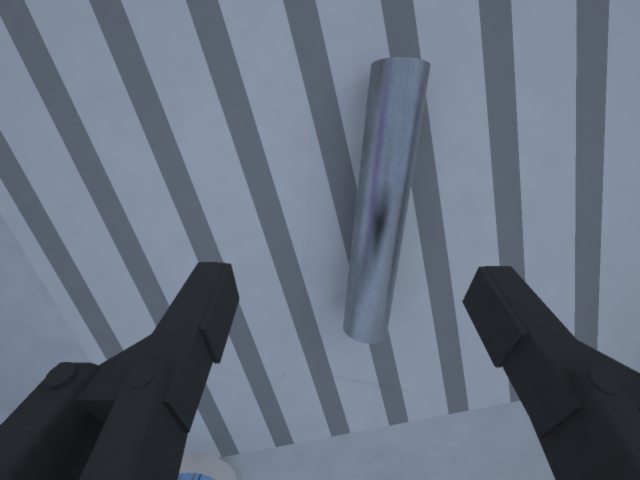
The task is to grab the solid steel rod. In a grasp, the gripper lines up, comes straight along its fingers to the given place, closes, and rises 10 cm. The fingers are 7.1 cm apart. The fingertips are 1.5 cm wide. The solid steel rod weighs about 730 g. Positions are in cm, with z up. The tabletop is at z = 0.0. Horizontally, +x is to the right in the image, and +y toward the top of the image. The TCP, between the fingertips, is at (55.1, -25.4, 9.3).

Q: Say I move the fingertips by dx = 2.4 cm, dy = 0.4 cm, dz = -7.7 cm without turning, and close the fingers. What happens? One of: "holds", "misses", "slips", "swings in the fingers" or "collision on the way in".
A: holds
